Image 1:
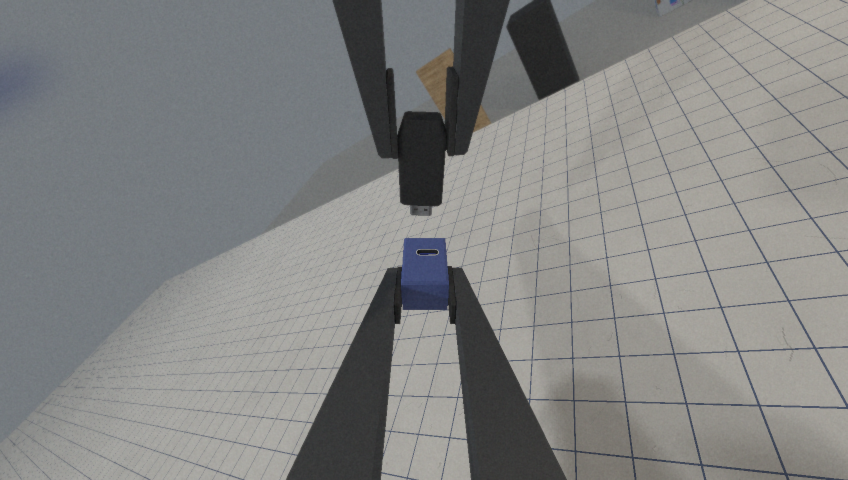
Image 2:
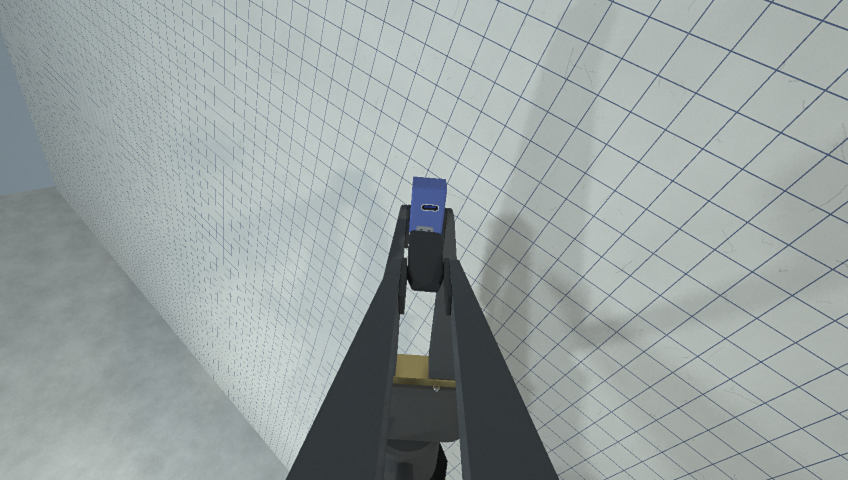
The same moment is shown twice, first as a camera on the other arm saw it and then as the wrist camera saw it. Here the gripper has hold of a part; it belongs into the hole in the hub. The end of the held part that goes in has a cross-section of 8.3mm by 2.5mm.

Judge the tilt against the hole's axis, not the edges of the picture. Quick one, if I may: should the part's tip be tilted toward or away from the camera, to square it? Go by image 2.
Away

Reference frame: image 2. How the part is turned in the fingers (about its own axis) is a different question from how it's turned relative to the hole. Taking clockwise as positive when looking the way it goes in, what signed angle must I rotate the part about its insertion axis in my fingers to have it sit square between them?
-7°

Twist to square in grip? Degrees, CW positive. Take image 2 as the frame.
-7°

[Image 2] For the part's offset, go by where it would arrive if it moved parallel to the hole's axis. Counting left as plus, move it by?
-3 mm

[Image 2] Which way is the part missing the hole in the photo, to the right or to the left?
It's missing it to the left.

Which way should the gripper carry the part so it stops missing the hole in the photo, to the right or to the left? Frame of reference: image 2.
It should carry it to the right.
